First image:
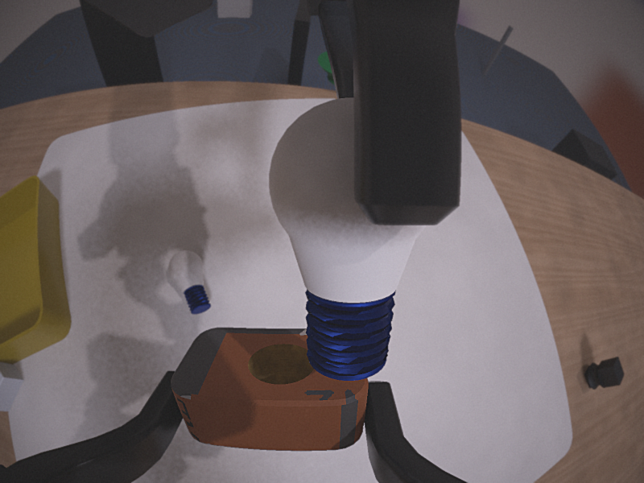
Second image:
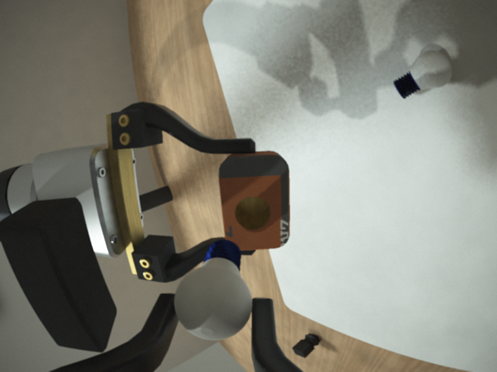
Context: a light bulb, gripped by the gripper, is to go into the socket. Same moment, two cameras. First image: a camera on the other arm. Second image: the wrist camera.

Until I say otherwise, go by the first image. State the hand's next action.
Shift the light bulb 12.7 mm left and 12.3 mm away from the camera. Then guide it straight in.

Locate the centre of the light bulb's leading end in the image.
[347, 356]

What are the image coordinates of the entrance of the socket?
[281, 362]

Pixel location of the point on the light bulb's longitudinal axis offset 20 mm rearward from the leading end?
[352, 243]

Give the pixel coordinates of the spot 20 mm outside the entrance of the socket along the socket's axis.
[275, 280]

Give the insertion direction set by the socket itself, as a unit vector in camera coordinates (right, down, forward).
[0.01, 0.97, 0.24]

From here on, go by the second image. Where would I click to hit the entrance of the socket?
[252, 213]

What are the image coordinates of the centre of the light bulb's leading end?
[224, 253]

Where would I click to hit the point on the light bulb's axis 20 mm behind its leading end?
[217, 284]

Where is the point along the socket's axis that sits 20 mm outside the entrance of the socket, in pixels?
[252, 235]

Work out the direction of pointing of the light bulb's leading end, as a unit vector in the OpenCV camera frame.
[0.03, -0.26, 0.97]

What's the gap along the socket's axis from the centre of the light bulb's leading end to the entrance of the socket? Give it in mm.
10.3 mm

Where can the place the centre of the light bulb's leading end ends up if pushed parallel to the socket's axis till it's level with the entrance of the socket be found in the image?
[227, 241]

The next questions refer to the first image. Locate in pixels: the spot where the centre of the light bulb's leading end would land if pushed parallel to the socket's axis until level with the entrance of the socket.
[345, 398]

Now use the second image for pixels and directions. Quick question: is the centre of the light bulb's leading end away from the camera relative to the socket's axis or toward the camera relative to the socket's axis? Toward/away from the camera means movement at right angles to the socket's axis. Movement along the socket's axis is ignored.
away

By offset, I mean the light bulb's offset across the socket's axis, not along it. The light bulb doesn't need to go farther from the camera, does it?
No, it doesn't.
